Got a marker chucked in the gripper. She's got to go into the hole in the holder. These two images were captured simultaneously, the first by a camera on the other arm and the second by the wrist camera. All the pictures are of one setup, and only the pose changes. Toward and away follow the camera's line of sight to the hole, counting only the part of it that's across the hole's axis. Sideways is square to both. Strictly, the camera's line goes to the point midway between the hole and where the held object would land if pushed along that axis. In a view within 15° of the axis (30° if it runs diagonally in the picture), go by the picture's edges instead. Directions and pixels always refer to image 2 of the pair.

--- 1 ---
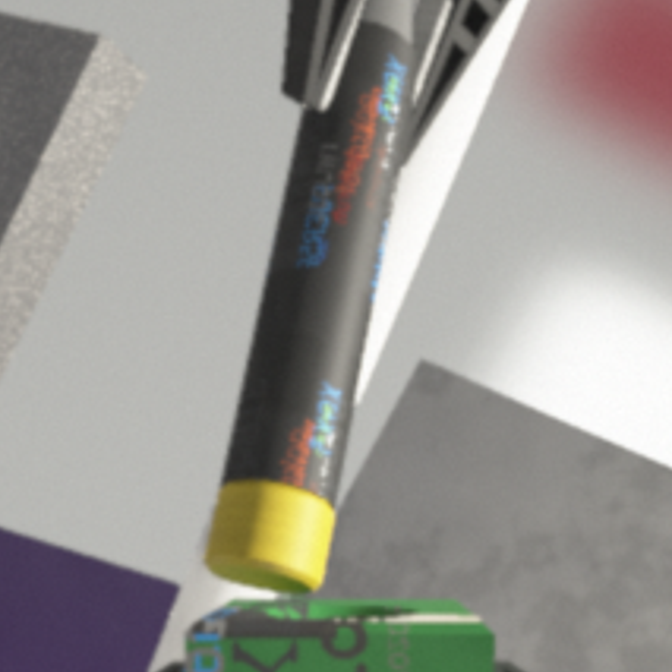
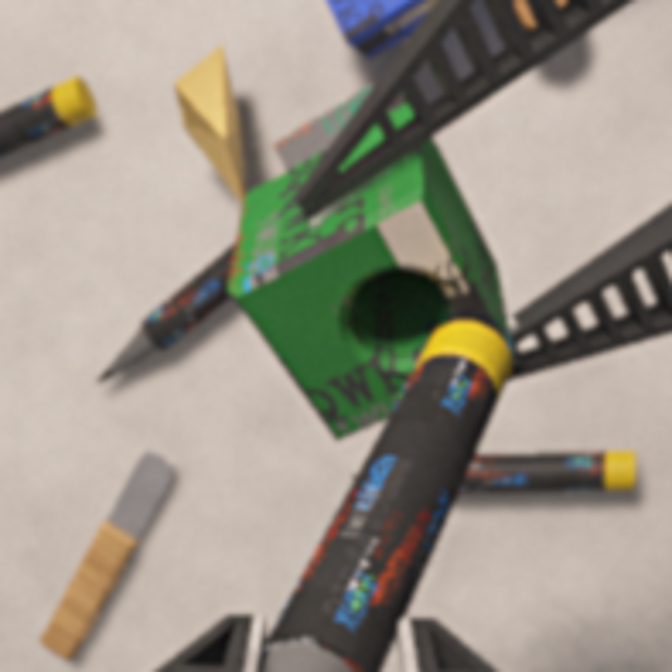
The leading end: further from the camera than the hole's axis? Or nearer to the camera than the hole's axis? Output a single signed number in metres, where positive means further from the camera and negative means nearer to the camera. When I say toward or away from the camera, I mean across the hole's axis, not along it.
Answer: 0.008
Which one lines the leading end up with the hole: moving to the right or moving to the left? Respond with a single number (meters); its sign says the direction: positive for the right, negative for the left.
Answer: -0.014
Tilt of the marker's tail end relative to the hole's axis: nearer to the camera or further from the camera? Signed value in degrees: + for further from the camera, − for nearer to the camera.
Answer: -3
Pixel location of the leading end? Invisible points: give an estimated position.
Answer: [470, 358]
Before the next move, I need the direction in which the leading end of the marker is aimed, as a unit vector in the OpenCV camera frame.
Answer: [0.34, -0.66, 0.67]

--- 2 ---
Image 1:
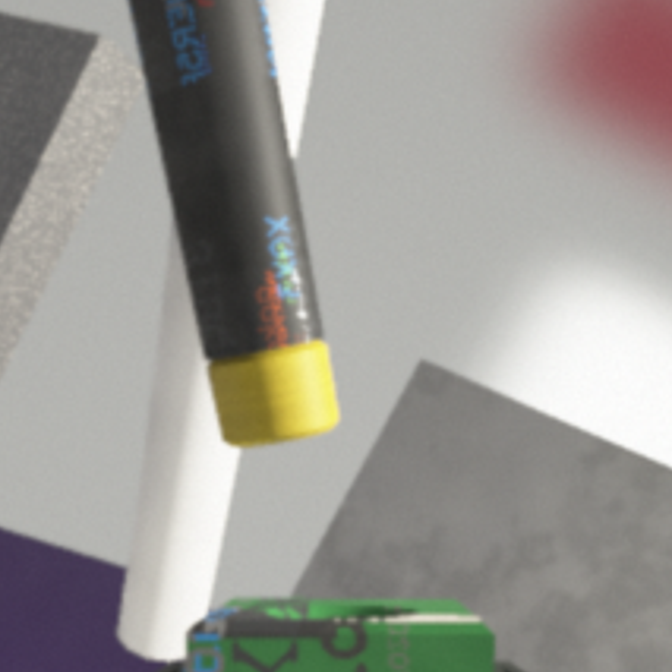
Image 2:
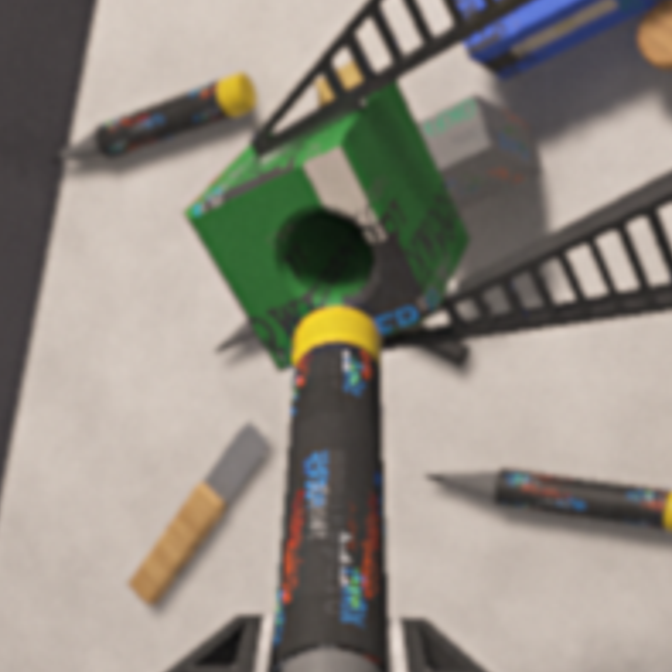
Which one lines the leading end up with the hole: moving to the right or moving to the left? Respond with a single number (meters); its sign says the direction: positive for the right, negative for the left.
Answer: -0.012
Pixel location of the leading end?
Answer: [338, 342]
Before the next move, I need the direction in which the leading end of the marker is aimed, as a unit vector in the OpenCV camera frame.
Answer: [0.01, -0.71, 0.70]

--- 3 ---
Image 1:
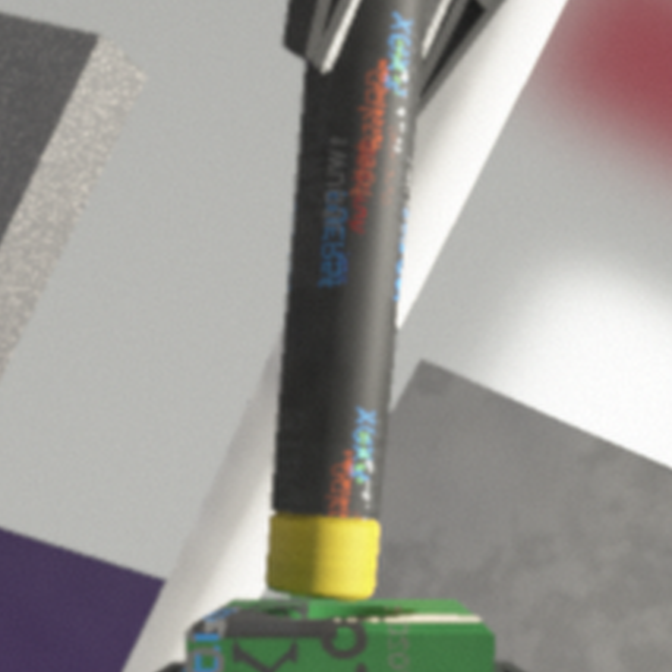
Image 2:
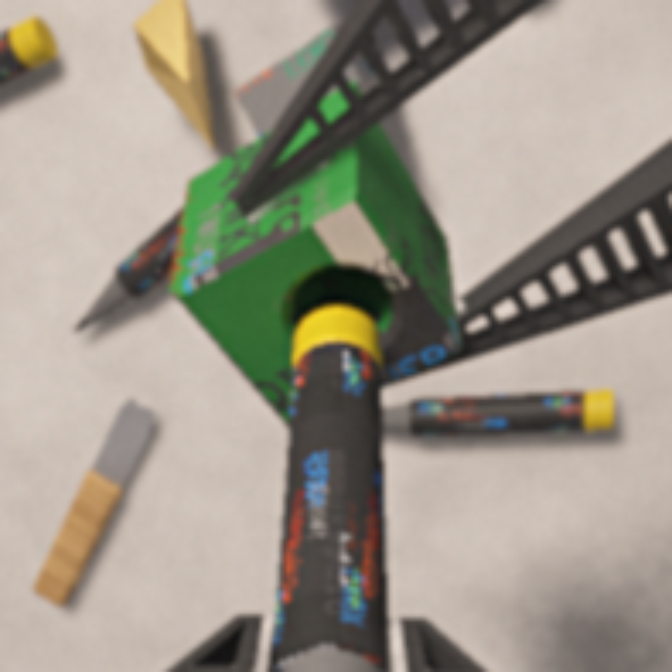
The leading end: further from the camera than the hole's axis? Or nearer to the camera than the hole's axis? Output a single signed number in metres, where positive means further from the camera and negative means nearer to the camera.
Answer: 0.005
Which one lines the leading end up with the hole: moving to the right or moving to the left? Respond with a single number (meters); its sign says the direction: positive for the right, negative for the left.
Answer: 0.001
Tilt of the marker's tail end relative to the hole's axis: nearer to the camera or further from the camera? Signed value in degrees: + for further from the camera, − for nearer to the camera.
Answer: -5
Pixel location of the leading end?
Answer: [338, 342]
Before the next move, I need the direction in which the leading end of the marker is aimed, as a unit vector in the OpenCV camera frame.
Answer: [0.01, -0.71, 0.70]
